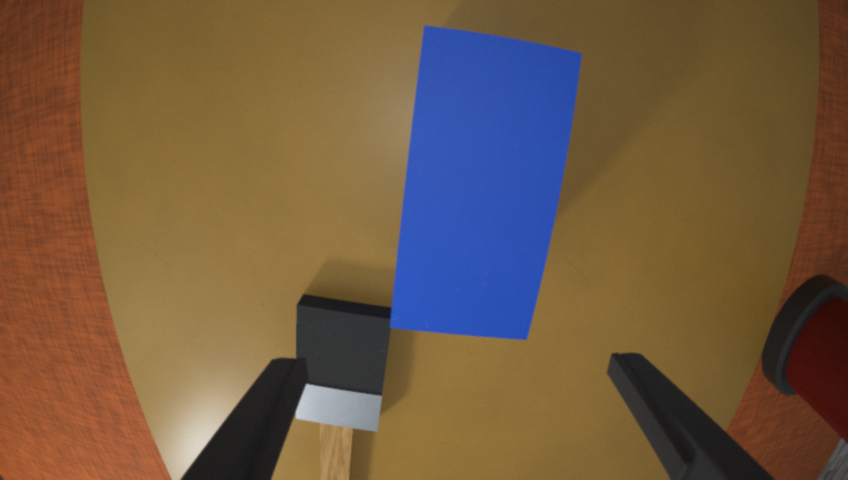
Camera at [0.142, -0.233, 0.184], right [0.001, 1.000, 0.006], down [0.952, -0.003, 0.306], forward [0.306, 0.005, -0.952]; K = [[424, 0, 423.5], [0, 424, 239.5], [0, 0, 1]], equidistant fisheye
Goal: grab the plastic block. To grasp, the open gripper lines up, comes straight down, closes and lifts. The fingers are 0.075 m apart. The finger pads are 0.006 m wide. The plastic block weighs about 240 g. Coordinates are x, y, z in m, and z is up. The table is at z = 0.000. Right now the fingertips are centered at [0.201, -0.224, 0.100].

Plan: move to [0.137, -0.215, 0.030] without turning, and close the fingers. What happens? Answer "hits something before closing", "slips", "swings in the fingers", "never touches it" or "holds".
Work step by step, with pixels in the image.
Open fingertips: [367, 94] and [571, 100]
Their height above the table: 0.030 m
Way in: clear.
The fingers overlap it by 0.029 m from their tips.
Width at the pads: 0.047 m
Once gripped, the pads press on it head-on.
Weight: about 240 g
Center of mass: [472, 179], 0.031 m horizontally from the middle of where it's gripped
The pads can hold that.
Answer: holds

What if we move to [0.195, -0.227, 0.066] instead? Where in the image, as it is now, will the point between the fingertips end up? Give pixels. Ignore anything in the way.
[444, 288]
